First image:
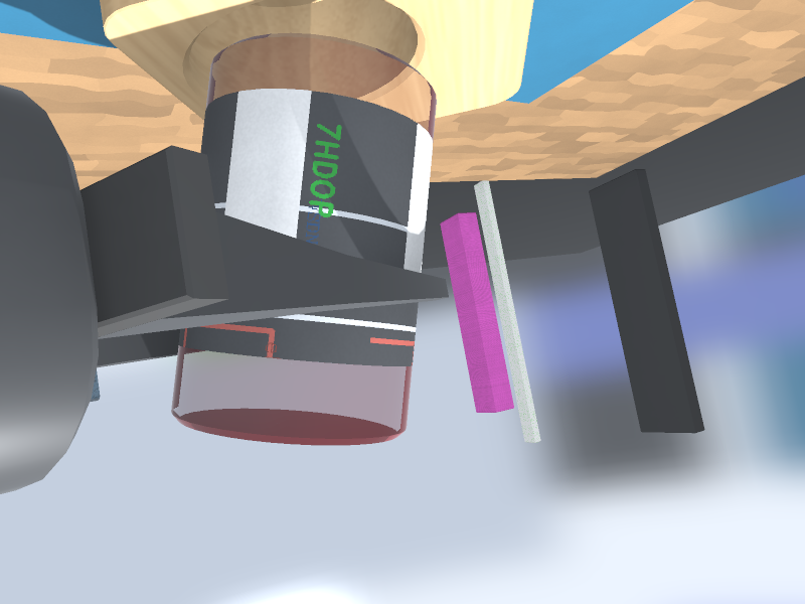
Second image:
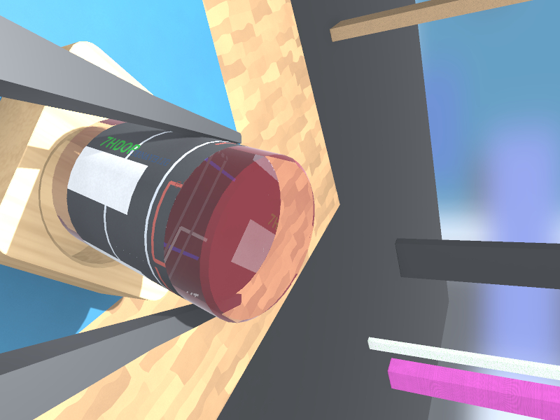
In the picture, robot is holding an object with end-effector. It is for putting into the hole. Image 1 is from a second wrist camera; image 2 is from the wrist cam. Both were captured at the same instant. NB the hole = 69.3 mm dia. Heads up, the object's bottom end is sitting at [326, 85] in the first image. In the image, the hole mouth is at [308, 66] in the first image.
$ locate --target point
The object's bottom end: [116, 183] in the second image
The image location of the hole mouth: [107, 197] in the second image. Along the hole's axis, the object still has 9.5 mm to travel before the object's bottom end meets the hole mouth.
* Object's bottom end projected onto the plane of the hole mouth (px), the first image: [321, 55]

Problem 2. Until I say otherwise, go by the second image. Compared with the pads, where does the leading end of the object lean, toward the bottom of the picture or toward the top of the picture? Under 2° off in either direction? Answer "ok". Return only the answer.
Up
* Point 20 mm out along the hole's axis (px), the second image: [134, 196]
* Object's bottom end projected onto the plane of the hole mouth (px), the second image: [103, 183]

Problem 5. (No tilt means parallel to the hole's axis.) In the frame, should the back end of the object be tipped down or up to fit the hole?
up

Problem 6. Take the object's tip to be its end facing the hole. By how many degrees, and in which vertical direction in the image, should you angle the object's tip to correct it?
14° down

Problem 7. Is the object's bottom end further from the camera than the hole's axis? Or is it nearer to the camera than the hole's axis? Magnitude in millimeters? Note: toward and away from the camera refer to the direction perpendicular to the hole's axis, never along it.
Nearer, 1.8 mm

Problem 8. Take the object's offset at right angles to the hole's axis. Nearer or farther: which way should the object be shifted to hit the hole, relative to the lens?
Farther
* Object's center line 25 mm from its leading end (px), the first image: [318, 168]

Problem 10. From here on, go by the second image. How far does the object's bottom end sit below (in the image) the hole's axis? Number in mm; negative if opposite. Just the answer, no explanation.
-7.2

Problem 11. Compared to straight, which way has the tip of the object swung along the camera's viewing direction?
Away from the camera

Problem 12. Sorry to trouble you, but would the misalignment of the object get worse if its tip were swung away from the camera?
Yes
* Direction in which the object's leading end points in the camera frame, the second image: [-0.79, -0.26, 0.56]
